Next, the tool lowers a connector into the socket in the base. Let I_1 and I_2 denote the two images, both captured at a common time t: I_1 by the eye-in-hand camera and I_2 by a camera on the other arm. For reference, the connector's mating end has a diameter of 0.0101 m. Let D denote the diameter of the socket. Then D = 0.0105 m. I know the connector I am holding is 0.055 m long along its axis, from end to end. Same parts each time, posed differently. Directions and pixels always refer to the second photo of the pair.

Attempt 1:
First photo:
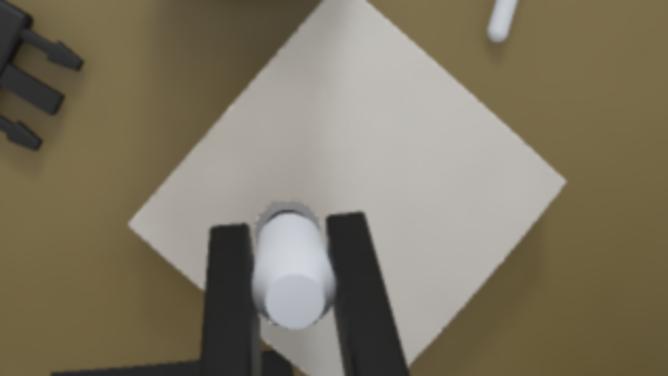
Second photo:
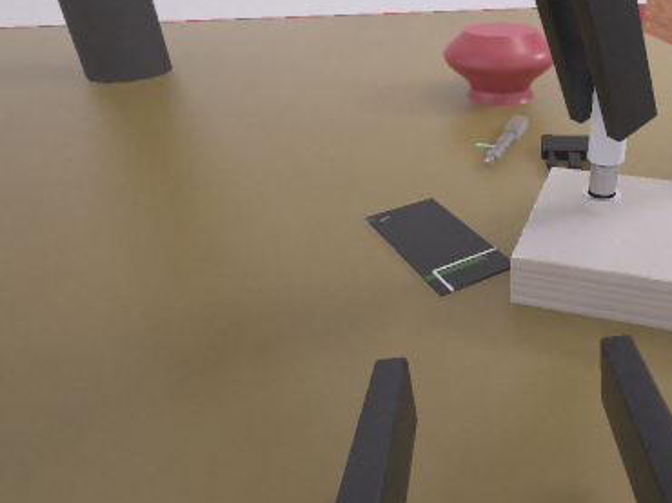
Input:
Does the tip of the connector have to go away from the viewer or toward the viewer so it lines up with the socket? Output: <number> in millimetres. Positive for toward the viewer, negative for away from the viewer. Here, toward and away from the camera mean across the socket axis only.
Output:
0
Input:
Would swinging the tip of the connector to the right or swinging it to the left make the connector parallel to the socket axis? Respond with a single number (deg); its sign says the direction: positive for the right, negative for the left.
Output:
0
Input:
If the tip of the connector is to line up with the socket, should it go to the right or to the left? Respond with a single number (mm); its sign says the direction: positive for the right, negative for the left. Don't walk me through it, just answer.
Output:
0
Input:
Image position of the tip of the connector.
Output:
[601, 192]
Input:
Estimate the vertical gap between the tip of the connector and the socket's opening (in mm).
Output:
0

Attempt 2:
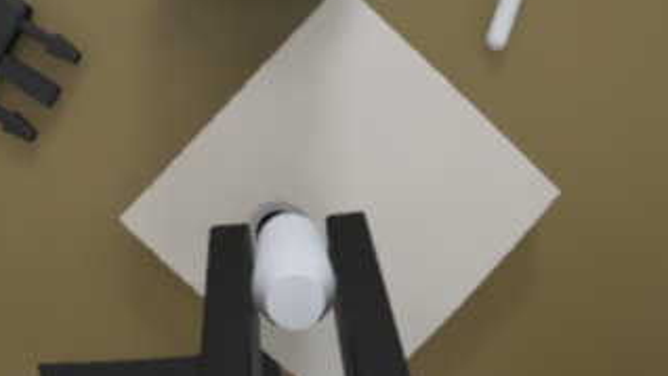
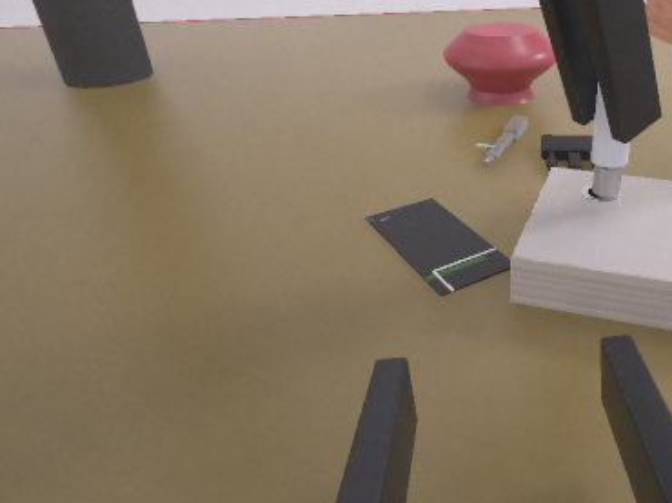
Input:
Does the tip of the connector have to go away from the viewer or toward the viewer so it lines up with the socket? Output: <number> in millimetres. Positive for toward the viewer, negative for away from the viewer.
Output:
-1
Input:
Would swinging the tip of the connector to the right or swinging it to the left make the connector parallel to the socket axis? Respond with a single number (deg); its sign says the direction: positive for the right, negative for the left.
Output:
0
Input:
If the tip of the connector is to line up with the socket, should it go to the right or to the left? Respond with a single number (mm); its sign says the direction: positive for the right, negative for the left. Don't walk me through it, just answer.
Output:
-1
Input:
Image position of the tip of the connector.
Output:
[605, 194]
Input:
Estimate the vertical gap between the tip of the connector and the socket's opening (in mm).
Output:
0
